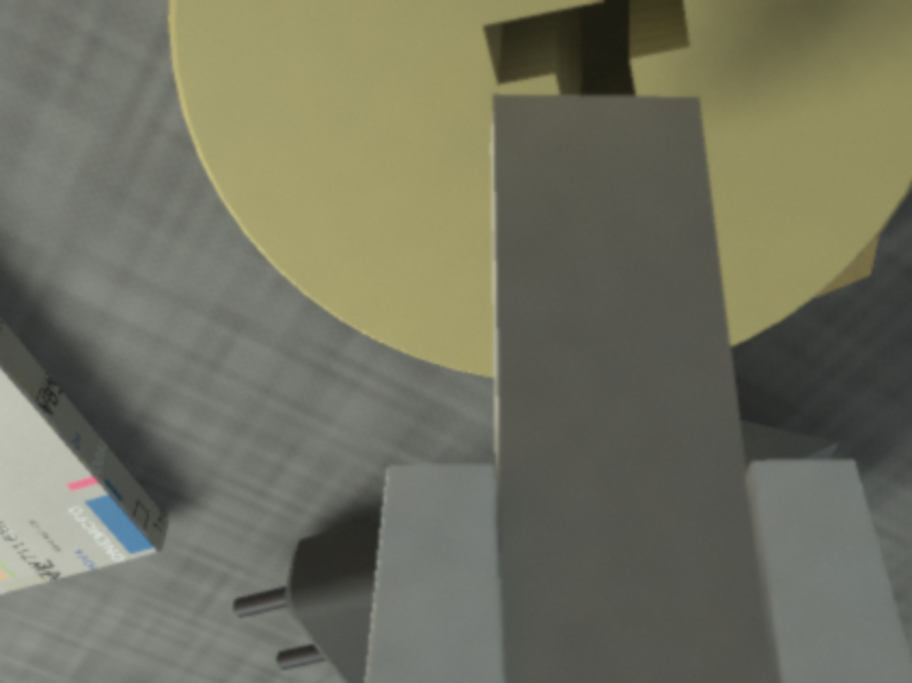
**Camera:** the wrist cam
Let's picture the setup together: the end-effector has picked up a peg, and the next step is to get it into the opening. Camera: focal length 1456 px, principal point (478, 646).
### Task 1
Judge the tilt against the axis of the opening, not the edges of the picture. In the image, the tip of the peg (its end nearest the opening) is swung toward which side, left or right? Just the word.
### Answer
left
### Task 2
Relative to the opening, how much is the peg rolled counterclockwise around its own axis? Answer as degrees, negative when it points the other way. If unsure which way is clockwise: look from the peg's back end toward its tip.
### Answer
-15.2
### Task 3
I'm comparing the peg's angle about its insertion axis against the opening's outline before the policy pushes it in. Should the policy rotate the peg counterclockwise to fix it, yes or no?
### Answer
Yes.
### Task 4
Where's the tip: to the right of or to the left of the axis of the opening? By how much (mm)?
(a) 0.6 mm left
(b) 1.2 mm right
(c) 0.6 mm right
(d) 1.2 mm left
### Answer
d
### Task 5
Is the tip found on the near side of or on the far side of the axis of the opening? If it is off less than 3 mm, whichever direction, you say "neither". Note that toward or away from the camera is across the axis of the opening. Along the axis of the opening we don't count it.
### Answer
neither
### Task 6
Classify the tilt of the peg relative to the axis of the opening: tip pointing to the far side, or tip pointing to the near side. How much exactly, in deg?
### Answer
near side, 8.0°
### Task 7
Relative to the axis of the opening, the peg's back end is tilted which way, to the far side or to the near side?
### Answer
far side
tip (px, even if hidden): (587, 174)
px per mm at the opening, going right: 8.4
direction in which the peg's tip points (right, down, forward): [-0.01, -0.86, 0.51]
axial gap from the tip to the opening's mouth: 13.5 mm
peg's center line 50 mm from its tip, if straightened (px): (582, 485)
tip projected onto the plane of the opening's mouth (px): (588, 109)
